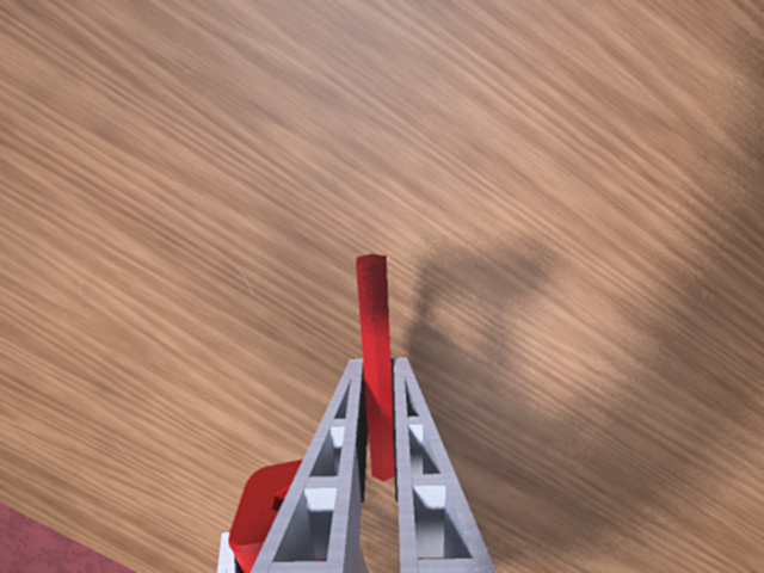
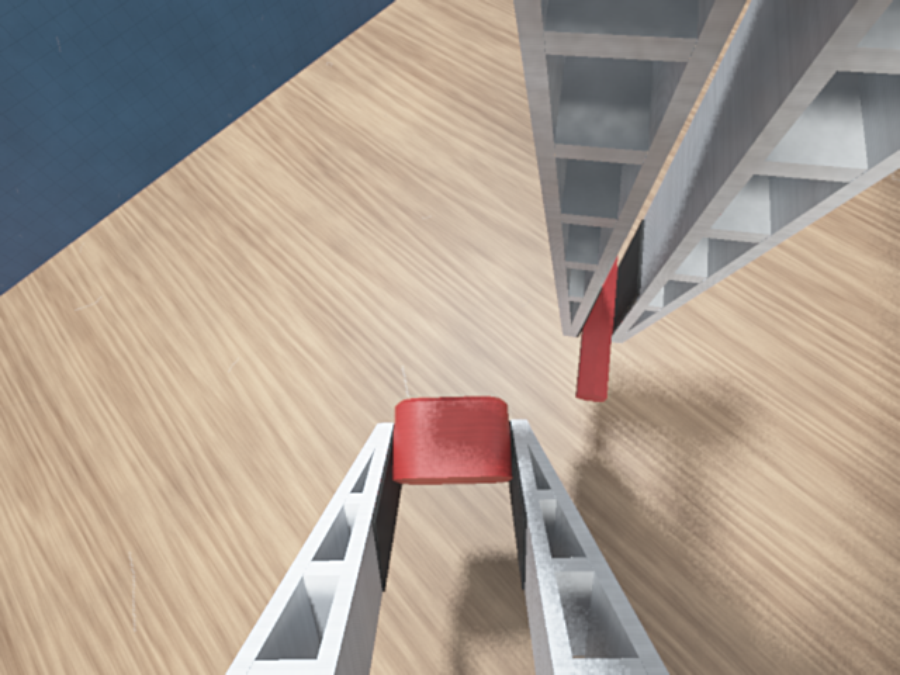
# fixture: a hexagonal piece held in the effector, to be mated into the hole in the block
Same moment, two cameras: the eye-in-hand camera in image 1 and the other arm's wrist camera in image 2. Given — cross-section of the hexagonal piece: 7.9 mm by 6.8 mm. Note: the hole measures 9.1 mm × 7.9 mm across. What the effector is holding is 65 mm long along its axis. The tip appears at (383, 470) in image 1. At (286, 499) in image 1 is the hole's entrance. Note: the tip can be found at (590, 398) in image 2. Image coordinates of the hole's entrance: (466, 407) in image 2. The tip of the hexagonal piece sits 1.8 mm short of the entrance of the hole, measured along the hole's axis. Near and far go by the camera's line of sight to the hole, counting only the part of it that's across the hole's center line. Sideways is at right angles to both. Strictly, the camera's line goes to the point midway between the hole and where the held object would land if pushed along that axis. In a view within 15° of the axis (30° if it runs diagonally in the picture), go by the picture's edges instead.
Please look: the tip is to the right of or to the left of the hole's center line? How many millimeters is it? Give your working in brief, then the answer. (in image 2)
Tip at (590, 398), hole at (466, 407)
Gap along the axis ≈ 1.8 mm
Pushed straight in, it lands at (591, 405)
Its miss has a component of 125.0 px right
Scale that way ≈ 4.28 px/mm
Offset = 125.0 / 4.28 = 29.2 mm
Answer: 29.2 mm right
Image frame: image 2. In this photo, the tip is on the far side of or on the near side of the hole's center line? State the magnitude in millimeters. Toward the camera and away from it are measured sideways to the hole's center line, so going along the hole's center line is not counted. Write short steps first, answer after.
Image 2: tip at (590, 398), hole at (466, 407)
Image 1: tip at (383, 470), hole at (286, 499)
Let g be the gap along the axis, d the offset away from image 2's camera, and s the offset to the right in image 2
s ≈ 29.2 mm
In image 2 it looks 1.5 mm out along the axis: 0.98 g - 0.2 d + 0.03 s = 1.5
In image 1 it looks -8.0 mm out along the axis: 0.72 g + 0.56 d - 0.42 s = -8.0
Solving: g = 1.7 mm, d = 5.4 mm
Answer: 5.4 mm to the far side
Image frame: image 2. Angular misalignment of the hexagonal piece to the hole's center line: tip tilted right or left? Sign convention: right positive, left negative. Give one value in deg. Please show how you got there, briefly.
Tip at (590, 398)
20 mm back along its center line: (597, 320)
If it were straight, that would be at (581, 320)
The difference has a component of 15.7 px right
At about 4.11 px/mm, that's 15.7 / 4.11 = 3.8 mm
Its rear end leans asin(3.8 / 20) = 11° that way, so its tip points left
Answer: -11
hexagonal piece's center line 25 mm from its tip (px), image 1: (379, 401)
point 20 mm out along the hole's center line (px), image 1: (262, 449)
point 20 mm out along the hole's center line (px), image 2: (464, 328)
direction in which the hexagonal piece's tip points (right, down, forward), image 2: [-0.17, 0.93, -0.31]
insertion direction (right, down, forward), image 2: [0.02, 0.94, -0.33]
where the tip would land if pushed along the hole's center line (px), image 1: (385, 474)
